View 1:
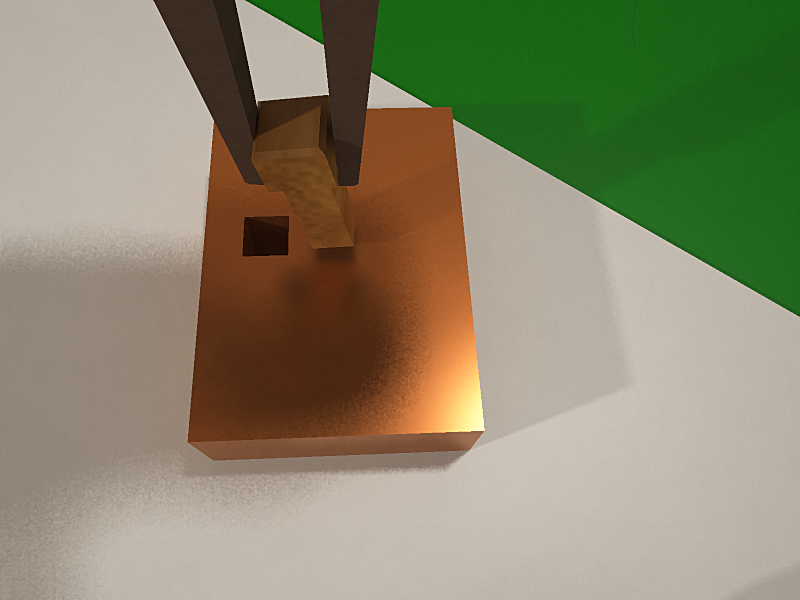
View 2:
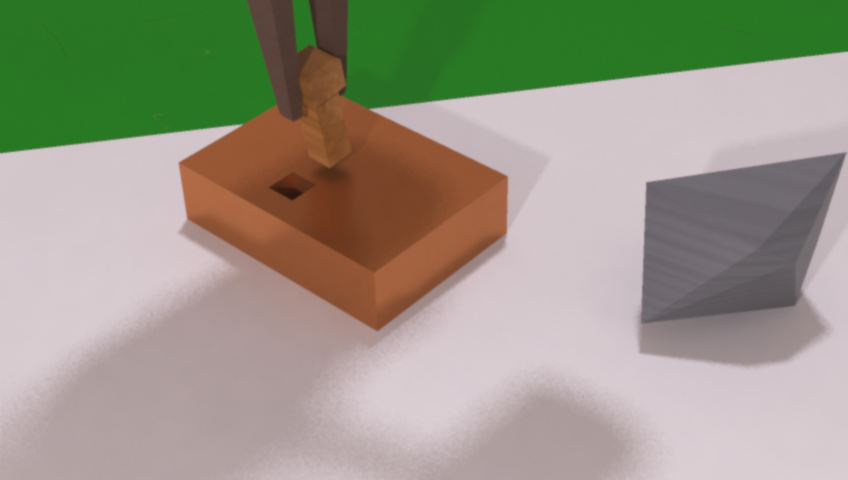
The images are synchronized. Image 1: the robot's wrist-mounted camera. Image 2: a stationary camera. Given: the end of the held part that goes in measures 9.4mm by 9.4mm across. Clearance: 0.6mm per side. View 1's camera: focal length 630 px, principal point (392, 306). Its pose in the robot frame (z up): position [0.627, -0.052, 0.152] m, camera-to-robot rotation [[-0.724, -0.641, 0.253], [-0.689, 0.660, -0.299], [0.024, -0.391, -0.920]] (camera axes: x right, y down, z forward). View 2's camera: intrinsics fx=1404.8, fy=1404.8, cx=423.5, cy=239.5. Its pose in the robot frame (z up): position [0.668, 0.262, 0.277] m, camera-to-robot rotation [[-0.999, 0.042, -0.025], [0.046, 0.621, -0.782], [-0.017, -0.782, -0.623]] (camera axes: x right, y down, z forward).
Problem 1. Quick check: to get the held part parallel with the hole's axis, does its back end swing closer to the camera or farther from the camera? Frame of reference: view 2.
farther
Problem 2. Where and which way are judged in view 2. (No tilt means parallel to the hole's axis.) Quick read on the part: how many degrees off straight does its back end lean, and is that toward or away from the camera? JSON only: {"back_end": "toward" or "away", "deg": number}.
{"back_end": "toward", "deg": 6}
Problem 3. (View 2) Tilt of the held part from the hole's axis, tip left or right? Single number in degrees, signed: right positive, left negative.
7
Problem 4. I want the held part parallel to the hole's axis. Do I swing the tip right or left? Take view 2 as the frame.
left
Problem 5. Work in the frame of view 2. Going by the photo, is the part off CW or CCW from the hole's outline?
It's off 3° CW.
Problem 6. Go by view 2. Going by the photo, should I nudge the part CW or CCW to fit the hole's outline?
Nudge it 3° CCW.
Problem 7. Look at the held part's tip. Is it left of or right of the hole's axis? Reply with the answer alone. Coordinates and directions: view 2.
right
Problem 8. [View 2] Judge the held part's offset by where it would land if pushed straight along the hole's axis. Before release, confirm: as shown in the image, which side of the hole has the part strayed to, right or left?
Right
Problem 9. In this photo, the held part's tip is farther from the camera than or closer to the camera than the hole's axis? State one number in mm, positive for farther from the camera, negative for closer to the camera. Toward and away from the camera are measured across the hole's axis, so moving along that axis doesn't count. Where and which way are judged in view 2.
10
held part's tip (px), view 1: (334, 229)
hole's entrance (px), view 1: (266, 235)
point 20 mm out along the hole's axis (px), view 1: (250, 187)
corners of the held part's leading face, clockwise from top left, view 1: (315, 212), (354, 210), (353, 246), (313, 248)
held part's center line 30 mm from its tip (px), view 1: (299, 147)
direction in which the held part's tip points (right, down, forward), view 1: [0.13, 0.39, 0.91]
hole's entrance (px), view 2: (292, 186)
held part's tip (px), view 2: (330, 154)
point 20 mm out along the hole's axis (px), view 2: (287, 132)
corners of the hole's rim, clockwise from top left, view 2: (268, 187), (292, 172), (316, 184), (292, 200)
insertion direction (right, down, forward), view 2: [0.02, 0.78, 0.62]
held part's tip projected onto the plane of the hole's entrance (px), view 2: (331, 163)
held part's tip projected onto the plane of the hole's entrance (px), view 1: (335, 237)
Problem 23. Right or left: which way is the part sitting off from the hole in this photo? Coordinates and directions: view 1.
right
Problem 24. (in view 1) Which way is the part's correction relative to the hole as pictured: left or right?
Left
